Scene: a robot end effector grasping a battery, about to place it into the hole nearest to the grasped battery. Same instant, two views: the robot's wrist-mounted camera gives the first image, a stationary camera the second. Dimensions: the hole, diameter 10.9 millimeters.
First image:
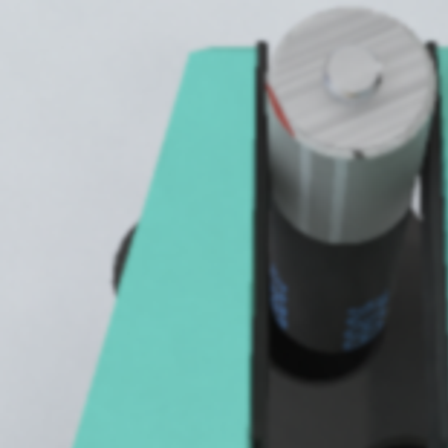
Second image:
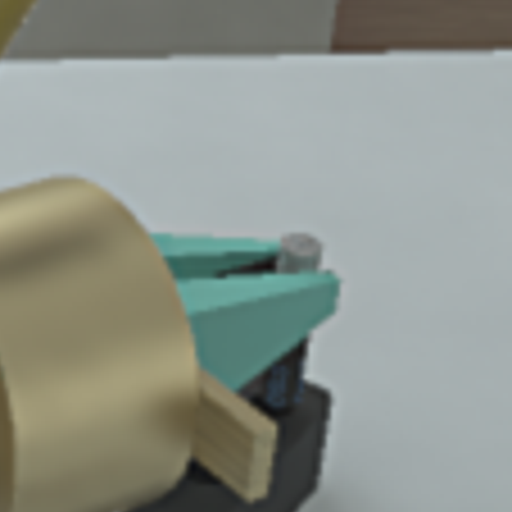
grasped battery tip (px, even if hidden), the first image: (331, 295)
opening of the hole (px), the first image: (318, 320)
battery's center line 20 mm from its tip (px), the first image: (339, 214)
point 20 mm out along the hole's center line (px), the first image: (322, 240)
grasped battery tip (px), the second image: (280, 396)
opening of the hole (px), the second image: (271, 404)
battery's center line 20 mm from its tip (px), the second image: (289, 328)
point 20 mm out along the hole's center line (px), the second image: (281, 335)
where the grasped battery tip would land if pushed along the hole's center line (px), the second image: (278, 405)
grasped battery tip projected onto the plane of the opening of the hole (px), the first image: (331, 304)
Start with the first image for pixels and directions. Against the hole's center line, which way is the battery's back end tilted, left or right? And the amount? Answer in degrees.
0 degrees
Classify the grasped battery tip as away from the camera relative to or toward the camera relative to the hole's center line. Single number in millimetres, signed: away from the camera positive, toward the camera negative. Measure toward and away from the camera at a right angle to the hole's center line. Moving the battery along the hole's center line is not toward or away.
+1.6
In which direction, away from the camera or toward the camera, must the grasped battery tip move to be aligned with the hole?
toward
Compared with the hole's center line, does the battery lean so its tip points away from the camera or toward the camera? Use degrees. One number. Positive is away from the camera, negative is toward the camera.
+1
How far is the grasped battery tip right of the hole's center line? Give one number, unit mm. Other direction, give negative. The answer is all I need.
+1.1
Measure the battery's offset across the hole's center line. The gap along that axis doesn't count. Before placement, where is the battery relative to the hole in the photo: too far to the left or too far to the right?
It's too far to the right.
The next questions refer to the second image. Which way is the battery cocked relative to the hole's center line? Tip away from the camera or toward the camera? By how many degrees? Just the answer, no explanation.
away, 1 degree
